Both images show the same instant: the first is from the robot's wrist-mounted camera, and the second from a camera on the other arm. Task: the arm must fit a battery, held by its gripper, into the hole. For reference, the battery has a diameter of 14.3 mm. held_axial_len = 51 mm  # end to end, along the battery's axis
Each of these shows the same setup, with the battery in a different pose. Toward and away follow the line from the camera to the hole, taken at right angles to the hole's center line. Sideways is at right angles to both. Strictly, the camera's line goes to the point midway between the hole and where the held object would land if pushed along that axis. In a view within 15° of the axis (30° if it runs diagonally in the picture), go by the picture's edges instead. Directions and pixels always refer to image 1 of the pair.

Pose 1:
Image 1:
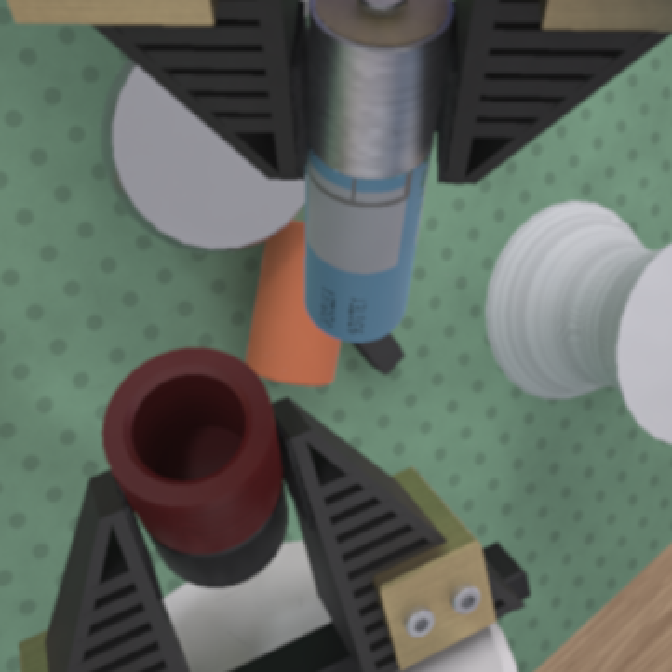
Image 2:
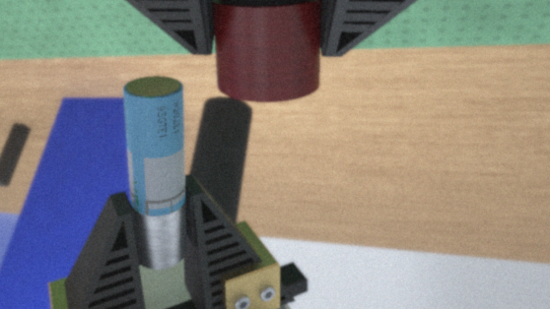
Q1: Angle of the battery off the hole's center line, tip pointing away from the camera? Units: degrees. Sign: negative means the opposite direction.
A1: -2.3
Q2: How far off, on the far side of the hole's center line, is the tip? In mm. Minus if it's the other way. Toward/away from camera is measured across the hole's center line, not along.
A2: +13.4
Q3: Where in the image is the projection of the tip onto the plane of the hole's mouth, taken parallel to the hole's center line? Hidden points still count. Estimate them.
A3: [355, 309]
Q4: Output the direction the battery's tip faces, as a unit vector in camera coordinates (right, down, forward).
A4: [0.00, 0.63, 0.77]
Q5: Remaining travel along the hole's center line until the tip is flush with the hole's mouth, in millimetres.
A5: 2.3 mm

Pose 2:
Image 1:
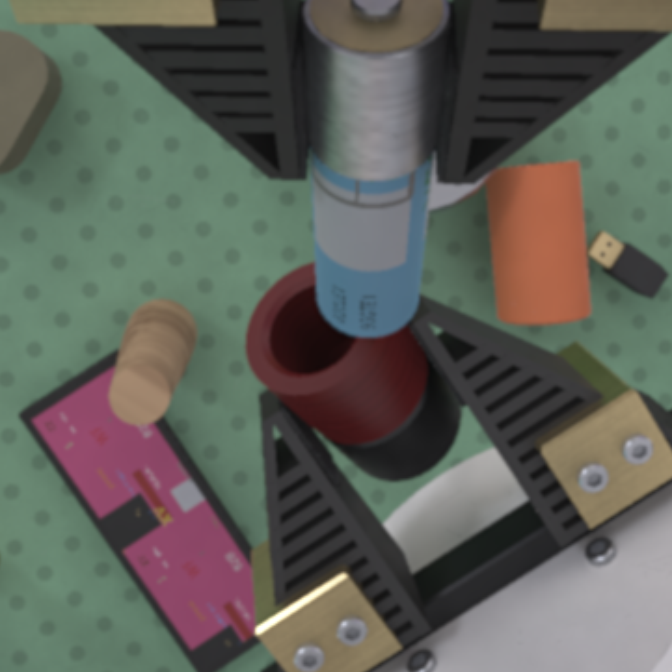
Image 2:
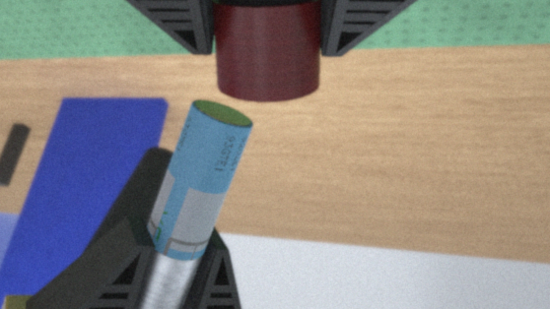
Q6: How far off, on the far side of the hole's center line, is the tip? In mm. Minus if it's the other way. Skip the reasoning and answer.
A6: -6.4
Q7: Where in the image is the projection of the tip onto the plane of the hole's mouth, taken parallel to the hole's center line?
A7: [380, 310]
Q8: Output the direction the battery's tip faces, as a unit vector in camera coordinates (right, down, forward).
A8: [0.04, 0.61, 0.79]
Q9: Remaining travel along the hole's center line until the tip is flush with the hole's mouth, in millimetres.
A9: 4.6 mm
